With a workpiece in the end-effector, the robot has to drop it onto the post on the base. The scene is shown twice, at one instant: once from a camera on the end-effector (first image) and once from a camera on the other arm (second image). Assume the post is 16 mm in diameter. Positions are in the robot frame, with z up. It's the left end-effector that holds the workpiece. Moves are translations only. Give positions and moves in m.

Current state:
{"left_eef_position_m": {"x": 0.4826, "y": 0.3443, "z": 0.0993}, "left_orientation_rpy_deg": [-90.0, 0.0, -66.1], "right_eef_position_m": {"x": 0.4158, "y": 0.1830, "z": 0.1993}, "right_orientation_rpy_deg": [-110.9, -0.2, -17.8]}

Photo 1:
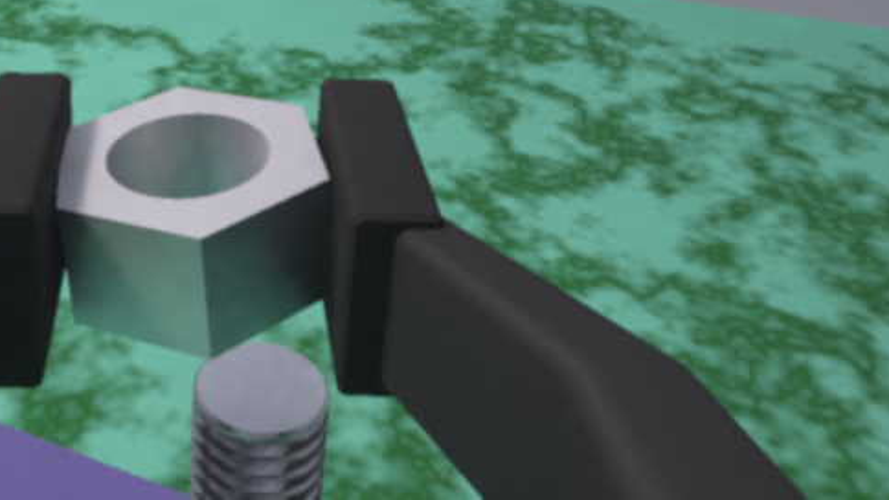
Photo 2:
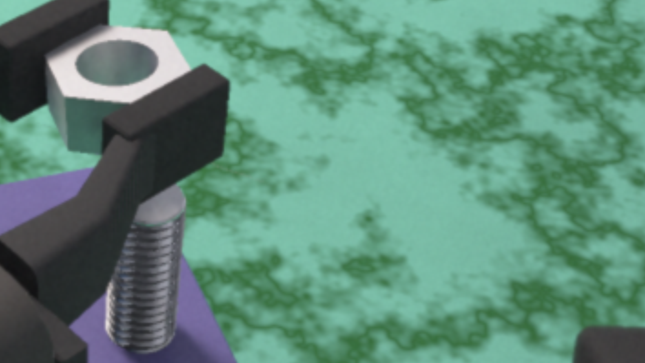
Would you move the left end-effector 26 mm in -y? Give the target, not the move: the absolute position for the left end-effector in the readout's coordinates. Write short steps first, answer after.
Now at {"x": 0.4826, "y": 0.3443, "z": 0.0993}
Move by {"x": 0.0000, "y": -0.0260, "z": 0.0000}
x: 0.4826 + 0.0000 = 0.4826
y: 0.3443 - 0.0260 = 0.3183
z: 0.0993 + 0.0000 = 0.0993
Final answer: {"x": 0.4826, "y": 0.3183, "z": 0.0993}
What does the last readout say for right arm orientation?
[-110.9, -0.2, -17.8]
